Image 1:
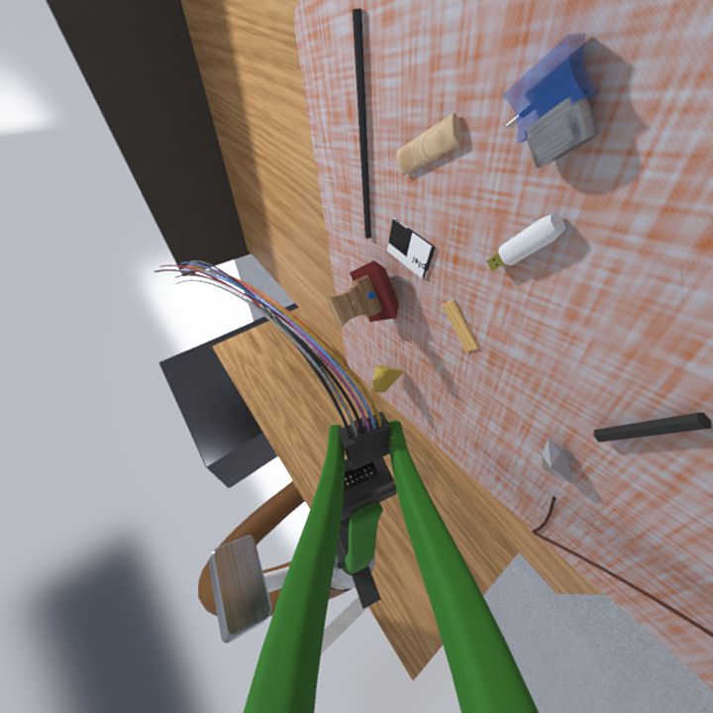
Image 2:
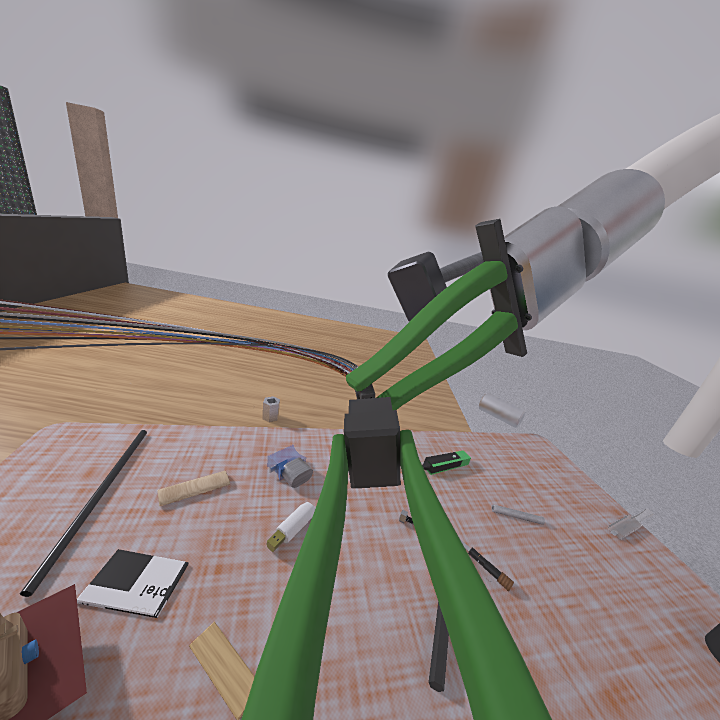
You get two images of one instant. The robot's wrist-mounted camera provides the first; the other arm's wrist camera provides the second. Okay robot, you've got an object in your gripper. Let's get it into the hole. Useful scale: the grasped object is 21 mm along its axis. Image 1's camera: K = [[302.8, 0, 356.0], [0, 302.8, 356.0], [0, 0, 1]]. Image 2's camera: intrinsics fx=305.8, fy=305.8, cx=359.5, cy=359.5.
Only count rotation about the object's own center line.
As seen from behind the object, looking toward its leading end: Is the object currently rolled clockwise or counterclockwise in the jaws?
Counterclockwise
